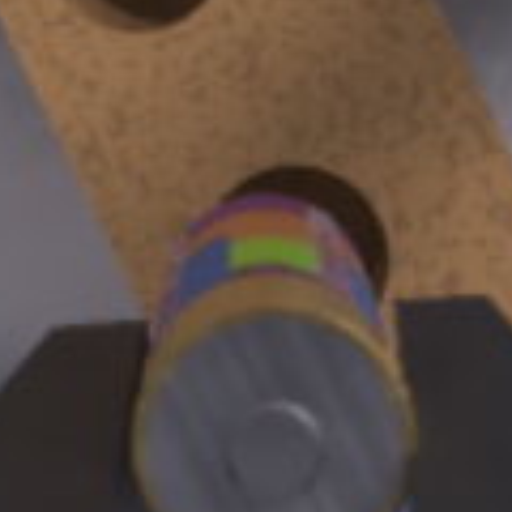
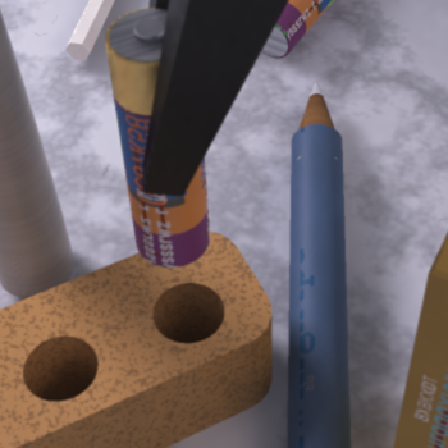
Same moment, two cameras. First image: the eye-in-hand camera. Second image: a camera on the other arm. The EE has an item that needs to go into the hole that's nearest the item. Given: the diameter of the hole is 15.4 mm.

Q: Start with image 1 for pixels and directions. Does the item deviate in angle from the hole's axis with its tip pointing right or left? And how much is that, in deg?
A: 2.8° left

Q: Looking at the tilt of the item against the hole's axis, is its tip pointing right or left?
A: left

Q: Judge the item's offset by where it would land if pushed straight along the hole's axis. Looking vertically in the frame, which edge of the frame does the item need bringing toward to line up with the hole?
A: The bottom edge

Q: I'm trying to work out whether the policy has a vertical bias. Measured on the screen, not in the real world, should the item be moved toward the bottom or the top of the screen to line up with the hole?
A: Bottom

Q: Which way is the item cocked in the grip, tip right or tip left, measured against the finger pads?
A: left
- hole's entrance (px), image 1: (294, 260)
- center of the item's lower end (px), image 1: (264, 296)
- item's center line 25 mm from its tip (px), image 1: (268, 359)
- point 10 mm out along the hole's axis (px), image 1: (291, 278)
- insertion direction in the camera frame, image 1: [0.02, 0.06, 1.00]
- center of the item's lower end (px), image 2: (173, 240)
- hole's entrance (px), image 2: (188, 312)
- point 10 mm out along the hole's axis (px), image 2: (185, 285)
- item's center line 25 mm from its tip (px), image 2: (162, 147)
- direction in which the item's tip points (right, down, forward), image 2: [0.01, 0.67, 0.74]
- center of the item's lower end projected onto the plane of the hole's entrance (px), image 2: (182, 318)
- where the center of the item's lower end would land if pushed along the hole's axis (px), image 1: (278, 245)
